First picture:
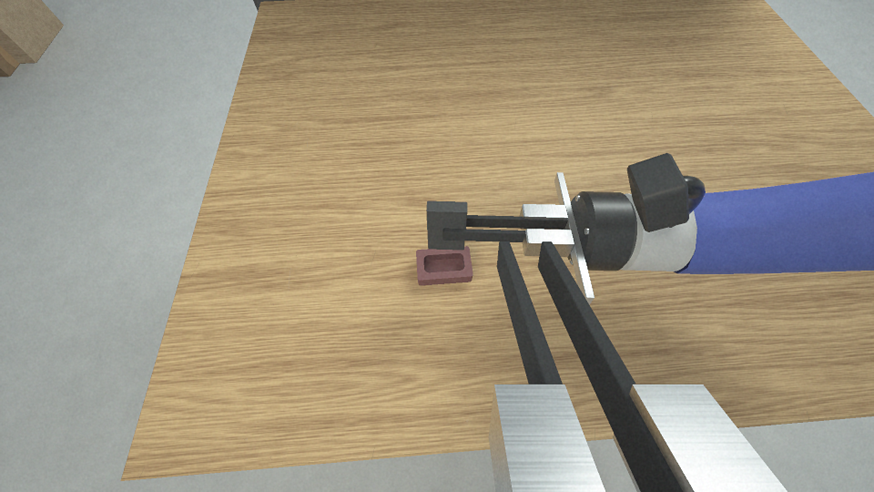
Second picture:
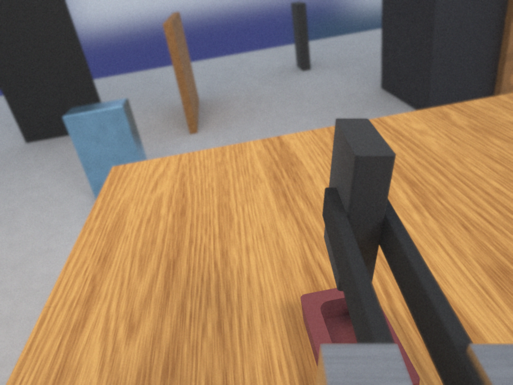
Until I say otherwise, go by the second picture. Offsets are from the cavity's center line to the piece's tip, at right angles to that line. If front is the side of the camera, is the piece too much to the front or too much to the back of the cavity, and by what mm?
Too much to the front, 1.7 mm.
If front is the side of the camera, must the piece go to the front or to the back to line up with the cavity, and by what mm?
To the back, 1.7 mm.
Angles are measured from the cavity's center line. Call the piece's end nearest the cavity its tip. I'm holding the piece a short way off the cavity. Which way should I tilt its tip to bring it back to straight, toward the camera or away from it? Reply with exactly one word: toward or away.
away
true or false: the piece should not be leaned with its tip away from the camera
false
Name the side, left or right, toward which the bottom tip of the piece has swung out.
left
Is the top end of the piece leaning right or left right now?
Right
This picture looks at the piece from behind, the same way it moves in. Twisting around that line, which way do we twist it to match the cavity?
Counterclockwise.
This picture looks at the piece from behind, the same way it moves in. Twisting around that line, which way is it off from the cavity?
Clockwise.
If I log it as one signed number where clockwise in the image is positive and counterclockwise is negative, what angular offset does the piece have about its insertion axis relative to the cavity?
7°
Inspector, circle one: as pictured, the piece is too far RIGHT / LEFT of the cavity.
Left
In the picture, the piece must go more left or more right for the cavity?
More right
